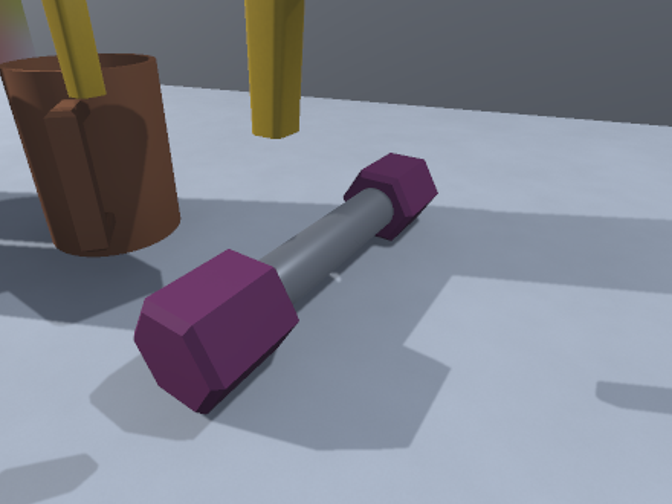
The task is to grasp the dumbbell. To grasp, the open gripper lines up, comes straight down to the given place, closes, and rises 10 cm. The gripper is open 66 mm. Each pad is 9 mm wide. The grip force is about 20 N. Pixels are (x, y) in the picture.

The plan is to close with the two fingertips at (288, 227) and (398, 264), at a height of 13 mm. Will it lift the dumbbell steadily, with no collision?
Yes
